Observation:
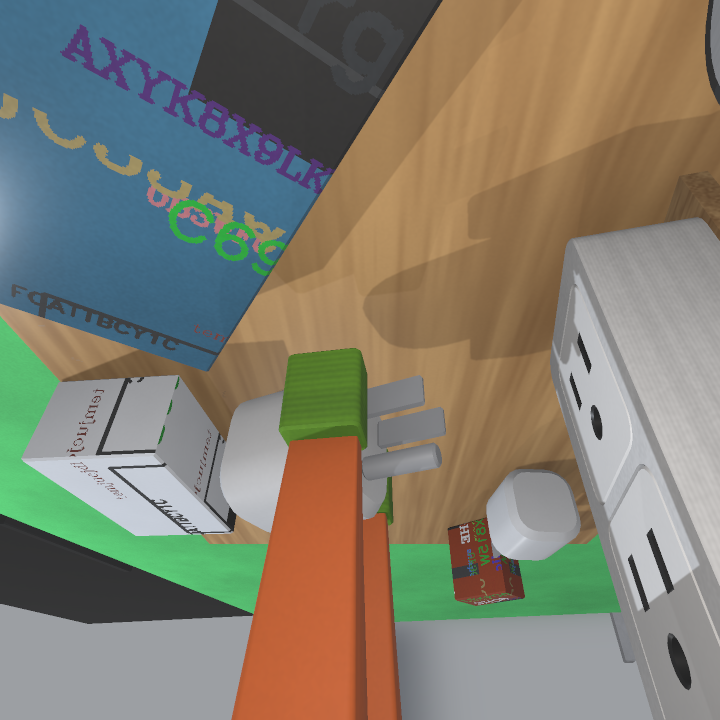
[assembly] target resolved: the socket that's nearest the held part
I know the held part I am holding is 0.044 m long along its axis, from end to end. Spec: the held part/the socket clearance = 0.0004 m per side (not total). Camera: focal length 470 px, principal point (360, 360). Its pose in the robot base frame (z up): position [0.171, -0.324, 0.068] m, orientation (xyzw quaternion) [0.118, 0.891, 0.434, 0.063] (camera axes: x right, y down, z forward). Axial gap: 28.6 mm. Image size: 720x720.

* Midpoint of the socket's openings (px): (587, 395)
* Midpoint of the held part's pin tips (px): (436, 427)
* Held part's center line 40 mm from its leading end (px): (269, 464)
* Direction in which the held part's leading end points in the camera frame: [0.89, -0.26, -0.36]
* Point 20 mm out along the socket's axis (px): (478, 407)
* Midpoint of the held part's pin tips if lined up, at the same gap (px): (434, 412)
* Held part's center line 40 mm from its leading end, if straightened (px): (248, 447)
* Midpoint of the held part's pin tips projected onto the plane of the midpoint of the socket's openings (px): (590, 411)

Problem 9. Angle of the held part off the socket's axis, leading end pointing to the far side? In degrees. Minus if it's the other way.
-12

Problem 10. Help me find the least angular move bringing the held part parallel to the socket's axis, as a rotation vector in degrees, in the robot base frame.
[0, -1, -14]

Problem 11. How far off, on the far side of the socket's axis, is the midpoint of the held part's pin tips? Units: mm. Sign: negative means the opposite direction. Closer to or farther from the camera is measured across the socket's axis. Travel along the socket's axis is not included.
0

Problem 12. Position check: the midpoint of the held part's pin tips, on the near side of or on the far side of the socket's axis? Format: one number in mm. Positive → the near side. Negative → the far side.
0

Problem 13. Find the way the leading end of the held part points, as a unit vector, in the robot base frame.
[-0.98, -0.19, 0.01]

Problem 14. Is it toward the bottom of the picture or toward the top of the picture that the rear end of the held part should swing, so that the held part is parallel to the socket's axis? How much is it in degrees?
Up, 6°

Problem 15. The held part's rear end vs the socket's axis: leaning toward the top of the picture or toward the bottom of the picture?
Down

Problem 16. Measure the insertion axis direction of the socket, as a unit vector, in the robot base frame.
[-1.00, 0.04, 0.00]

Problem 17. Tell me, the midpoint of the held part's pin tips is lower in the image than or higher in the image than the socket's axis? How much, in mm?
Lower, 3 mm

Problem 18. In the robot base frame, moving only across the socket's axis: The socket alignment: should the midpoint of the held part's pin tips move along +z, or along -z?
-z
